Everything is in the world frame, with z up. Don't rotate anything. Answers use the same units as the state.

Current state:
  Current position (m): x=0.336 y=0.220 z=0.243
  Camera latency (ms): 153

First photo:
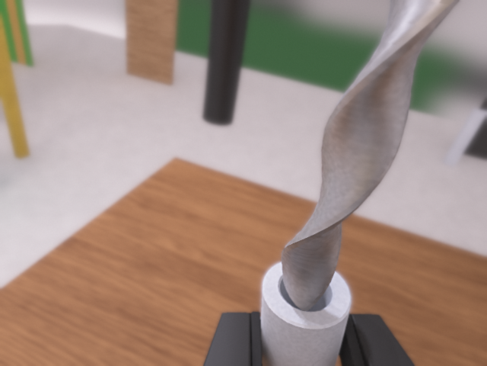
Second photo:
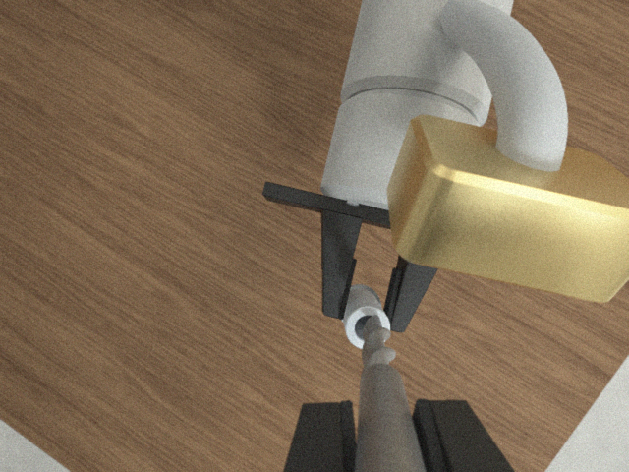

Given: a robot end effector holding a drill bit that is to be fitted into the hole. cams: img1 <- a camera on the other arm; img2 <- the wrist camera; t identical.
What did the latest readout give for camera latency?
153 ms
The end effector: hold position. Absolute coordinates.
x=0.336 y=0.220 z=0.243
